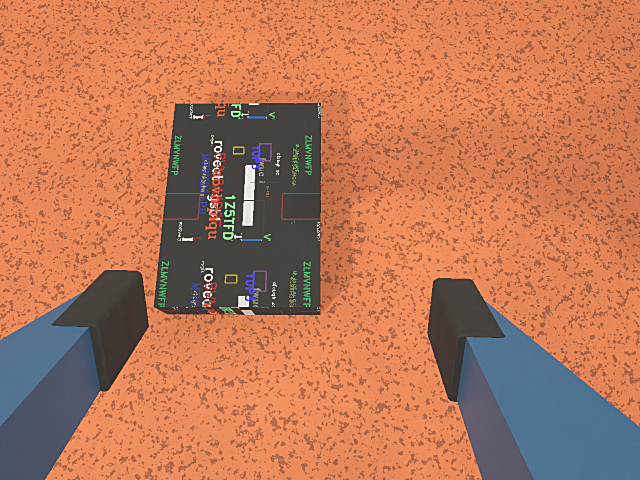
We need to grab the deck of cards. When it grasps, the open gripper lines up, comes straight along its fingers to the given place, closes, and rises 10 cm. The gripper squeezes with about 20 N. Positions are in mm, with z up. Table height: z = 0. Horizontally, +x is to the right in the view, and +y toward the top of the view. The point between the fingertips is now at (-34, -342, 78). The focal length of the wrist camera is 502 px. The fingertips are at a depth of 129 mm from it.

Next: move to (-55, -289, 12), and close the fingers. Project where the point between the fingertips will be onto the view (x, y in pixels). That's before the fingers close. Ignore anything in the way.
(250, 206)

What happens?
It's held firmly, and lifts cleanly.
